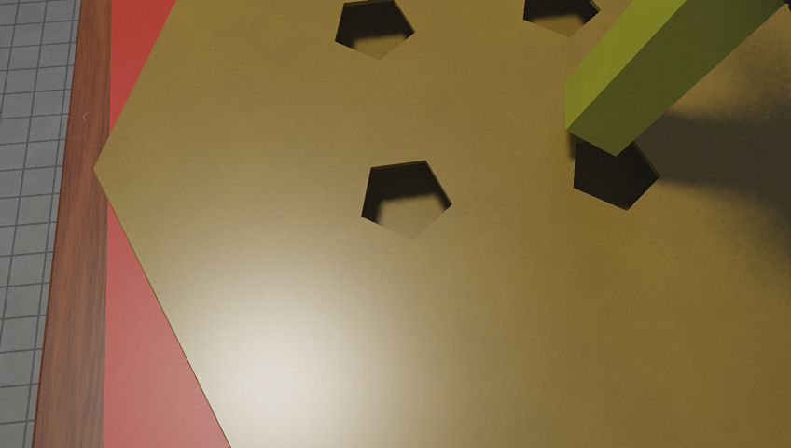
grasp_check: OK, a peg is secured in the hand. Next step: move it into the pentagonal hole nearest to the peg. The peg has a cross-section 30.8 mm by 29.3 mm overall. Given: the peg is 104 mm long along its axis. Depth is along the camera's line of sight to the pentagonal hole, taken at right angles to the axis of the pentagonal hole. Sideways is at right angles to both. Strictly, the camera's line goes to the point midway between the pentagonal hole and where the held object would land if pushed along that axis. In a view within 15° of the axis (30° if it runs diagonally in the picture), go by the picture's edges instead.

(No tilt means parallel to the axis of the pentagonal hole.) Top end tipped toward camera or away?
away

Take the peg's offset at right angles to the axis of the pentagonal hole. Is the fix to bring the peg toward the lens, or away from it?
Toward the lens, 9.8 mm.

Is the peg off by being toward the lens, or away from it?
Away from the lens, 9.8 mm.

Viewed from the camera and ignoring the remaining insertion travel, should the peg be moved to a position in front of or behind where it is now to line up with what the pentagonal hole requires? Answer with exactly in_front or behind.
in_front

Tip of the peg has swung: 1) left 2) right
1

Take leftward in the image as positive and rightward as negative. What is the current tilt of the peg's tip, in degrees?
14°

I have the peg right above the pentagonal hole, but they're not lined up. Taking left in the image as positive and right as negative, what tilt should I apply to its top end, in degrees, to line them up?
14°

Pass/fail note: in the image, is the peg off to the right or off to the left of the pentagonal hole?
Off to the left

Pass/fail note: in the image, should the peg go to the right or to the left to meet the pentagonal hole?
To the right

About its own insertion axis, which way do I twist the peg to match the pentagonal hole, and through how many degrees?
Clockwise, through 5 degrees.
